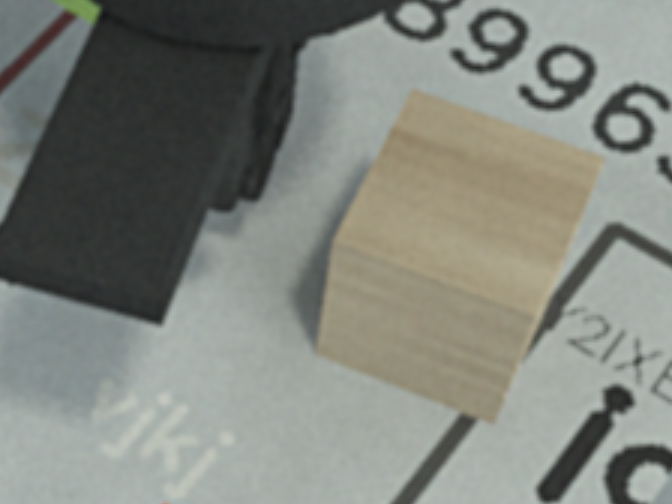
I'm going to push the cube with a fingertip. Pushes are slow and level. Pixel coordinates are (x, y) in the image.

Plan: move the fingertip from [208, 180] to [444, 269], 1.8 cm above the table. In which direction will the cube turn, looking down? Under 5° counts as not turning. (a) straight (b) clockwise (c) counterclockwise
c
